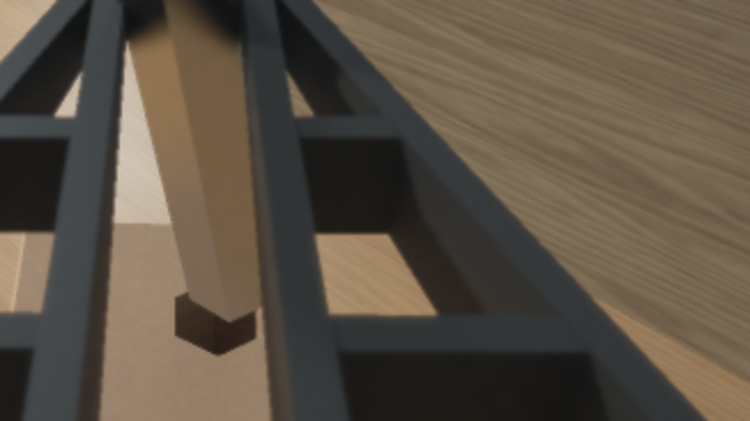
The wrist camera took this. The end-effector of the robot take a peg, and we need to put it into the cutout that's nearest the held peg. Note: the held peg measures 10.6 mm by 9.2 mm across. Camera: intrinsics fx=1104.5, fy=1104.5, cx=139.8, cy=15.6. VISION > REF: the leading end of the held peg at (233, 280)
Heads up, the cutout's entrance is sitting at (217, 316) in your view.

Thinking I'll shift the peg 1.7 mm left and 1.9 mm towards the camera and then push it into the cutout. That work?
Not yet. That move goes the wrong way. Tilt the peg's tail end 8 degrees right and 10 degrees away from the camera, pivoting on its tip. Roll it 7 degrees counterclockwise, as seen from its tail end. Move the peg 1.7 mm left and 1.9 mm away from the camera. Then push it straight in.

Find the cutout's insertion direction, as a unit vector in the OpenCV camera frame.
[0.02, 0.82, 0.57]

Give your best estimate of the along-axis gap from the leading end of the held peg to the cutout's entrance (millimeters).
8.4 mm

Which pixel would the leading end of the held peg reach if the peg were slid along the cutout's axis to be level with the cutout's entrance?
(231, 330)

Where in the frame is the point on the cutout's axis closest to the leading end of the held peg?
(218, 266)
